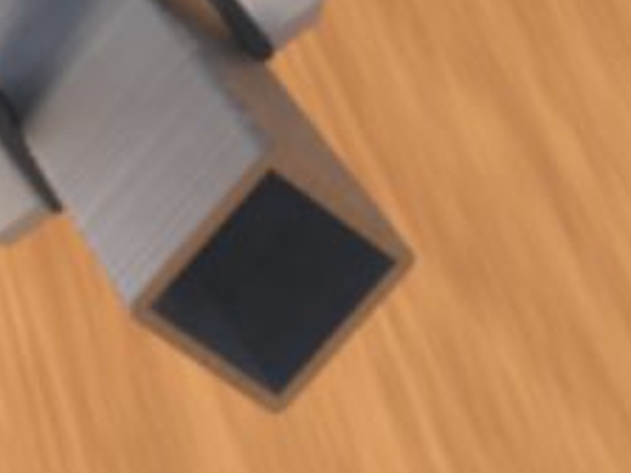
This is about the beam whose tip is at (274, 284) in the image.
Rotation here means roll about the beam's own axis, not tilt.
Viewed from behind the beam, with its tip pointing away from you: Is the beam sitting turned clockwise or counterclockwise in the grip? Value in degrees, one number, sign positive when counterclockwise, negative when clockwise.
-15
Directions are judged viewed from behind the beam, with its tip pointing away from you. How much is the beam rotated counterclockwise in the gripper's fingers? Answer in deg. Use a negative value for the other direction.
-15
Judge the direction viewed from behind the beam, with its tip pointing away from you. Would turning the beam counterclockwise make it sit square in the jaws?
Yes
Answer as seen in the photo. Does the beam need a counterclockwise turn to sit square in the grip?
No
